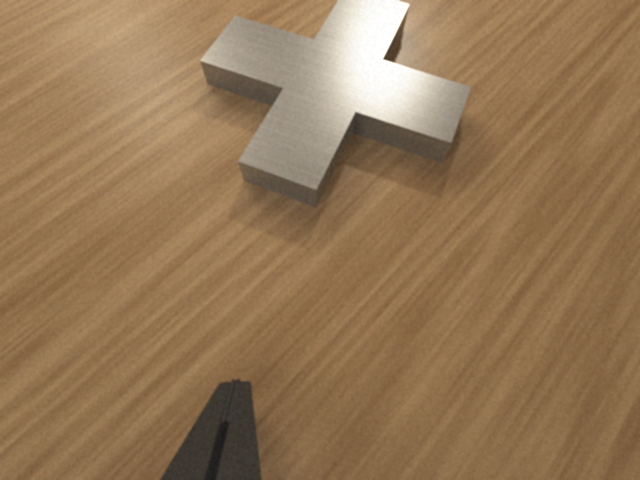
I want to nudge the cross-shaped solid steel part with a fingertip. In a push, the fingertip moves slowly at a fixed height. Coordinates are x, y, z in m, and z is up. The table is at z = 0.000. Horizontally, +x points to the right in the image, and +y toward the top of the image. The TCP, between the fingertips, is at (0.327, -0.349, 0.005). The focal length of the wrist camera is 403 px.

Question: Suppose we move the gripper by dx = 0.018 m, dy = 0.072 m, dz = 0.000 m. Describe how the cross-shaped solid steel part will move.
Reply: It slides along with almost no turn.

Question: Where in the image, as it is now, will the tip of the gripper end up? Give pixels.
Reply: (311, 155)

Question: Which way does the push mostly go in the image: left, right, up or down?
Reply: up

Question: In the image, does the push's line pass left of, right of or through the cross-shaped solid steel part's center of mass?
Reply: Through it

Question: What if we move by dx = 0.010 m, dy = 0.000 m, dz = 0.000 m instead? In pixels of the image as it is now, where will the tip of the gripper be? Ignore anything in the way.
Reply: (279, 392)
